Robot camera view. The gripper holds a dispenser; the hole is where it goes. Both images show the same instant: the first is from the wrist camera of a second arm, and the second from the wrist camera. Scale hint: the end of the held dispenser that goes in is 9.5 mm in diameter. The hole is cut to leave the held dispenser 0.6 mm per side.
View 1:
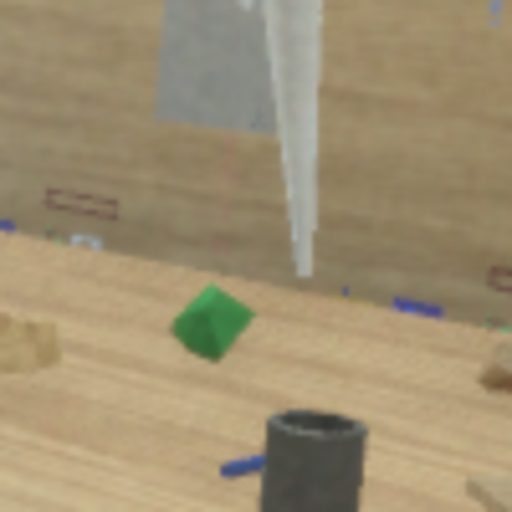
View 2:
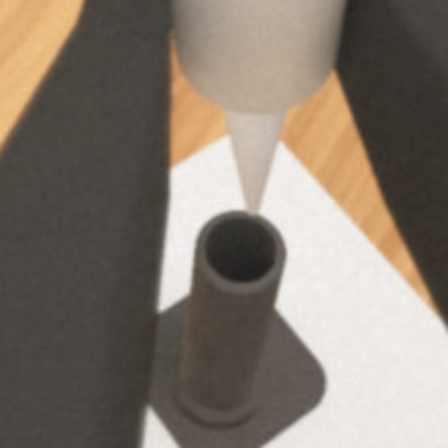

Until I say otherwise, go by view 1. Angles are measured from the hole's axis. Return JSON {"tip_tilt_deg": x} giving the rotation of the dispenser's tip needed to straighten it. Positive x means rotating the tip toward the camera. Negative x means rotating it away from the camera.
{"tip_tilt_deg": -5}

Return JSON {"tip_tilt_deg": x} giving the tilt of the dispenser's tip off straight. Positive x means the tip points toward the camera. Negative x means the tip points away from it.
{"tip_tilt_deg": 5}

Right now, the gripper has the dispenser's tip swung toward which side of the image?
Right

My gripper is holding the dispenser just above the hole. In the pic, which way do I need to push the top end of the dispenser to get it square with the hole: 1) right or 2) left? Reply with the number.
1

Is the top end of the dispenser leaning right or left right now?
Left

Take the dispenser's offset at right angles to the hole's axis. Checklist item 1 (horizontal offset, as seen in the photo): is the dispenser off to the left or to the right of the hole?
Left

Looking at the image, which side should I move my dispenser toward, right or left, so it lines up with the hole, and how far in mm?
Right, 3.6 mm

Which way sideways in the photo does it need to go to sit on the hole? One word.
right
